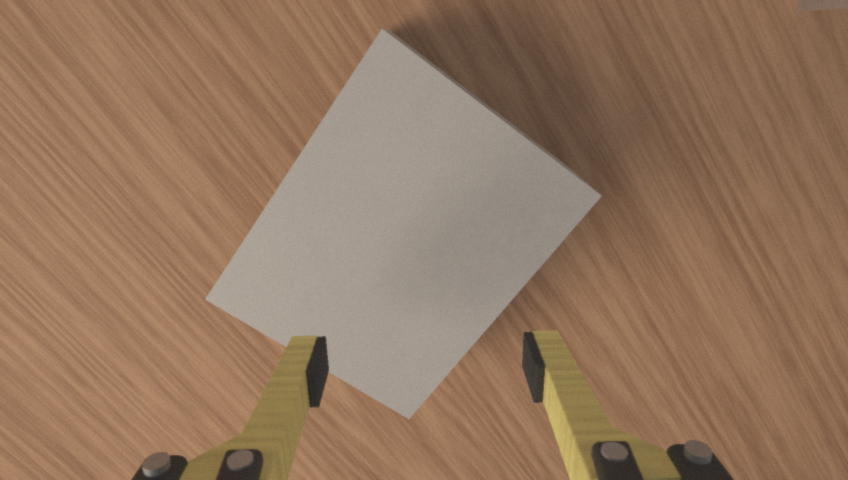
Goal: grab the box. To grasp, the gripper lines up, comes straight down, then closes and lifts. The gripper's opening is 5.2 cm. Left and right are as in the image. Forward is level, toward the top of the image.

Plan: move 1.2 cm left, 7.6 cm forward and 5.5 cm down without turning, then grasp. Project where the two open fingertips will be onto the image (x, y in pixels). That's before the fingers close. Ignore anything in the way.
(302, 46) and (468, 43)

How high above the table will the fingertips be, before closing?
1.1 cm

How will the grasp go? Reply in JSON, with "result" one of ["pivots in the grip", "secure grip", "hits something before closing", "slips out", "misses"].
{"result": "slips out"}
